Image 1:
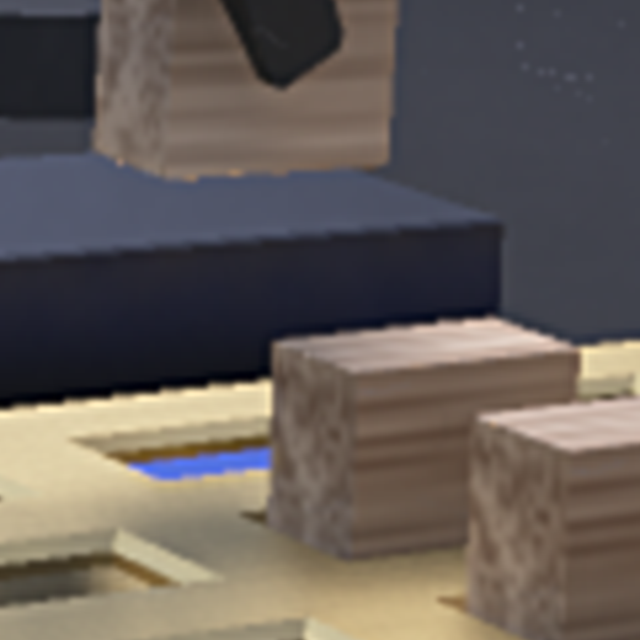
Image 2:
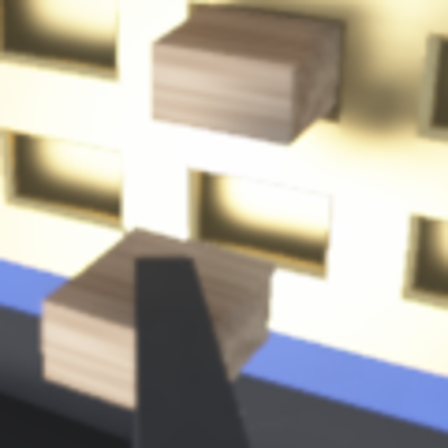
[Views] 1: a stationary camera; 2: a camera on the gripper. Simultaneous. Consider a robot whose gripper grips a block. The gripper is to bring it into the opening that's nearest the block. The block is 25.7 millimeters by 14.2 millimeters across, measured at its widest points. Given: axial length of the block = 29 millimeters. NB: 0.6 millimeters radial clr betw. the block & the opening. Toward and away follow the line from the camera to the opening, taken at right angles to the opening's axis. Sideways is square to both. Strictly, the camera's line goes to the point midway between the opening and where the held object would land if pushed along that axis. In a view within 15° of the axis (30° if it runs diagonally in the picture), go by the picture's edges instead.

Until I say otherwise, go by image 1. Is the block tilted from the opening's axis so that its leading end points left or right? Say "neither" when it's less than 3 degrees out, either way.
neither
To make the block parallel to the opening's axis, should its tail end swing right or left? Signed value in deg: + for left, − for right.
+1
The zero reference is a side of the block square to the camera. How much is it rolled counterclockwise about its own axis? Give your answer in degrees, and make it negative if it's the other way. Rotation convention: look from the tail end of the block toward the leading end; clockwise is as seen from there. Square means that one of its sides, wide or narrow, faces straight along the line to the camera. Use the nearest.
+32
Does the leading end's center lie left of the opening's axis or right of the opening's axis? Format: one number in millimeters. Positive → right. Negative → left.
-1
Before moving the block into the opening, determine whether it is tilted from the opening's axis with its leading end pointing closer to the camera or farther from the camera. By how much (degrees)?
farther, 1 degree
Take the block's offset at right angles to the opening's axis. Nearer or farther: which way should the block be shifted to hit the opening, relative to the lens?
Farther
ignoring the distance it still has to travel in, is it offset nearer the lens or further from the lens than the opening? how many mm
nearer the lens, 6 mm
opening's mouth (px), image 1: (236, 444)
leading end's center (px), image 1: (240, 158)
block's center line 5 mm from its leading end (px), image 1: (243, 109)
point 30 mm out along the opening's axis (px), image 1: (246, 155)
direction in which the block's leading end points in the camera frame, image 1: [-0.04, 0.99, 0.14]
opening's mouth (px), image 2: (256, 223)
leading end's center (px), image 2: (202, 280)
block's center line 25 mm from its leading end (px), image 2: (126, 352)
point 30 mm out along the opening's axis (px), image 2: (183, 298)
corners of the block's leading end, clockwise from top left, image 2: (136, 223), (276, 262), (270, 337), (135, 296)
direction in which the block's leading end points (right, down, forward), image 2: [0.51, -0.47, 0.72]
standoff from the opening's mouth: 31 mm
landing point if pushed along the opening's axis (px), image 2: (277, 203)
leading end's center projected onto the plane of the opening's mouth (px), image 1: (230, 460)
